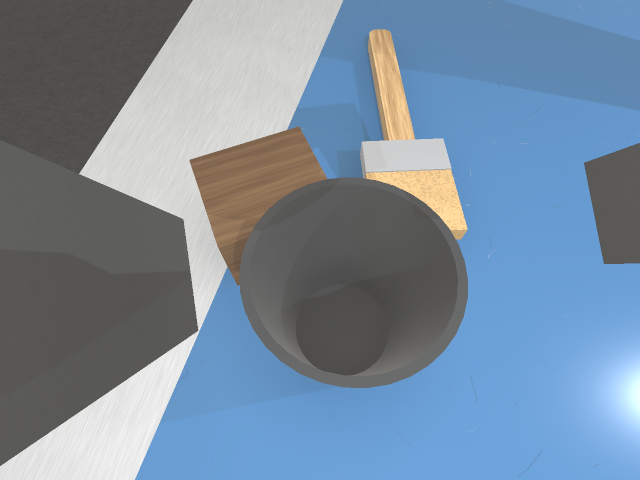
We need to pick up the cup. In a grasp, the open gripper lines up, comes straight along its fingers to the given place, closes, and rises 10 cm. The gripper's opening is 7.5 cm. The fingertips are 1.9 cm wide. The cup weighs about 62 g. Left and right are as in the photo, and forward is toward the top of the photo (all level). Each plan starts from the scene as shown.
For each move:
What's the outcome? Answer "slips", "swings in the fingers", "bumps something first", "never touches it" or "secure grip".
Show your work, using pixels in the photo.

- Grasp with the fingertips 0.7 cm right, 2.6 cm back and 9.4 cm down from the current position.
Open fingertips: [277, 446] and [476, 408]
Their height above the table: 5.0 cm
Way in: clear.
Between the pads: nothing. They close 0.6 cm to the side of it.
Answer: never touches it

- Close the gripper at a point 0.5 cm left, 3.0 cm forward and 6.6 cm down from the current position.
Open fingertips: [244, 270] and [441, 239]
Their height above the table: 7.8 cm
Way in: a finger hits the cup at [462, 261].
Answer: bumps something first
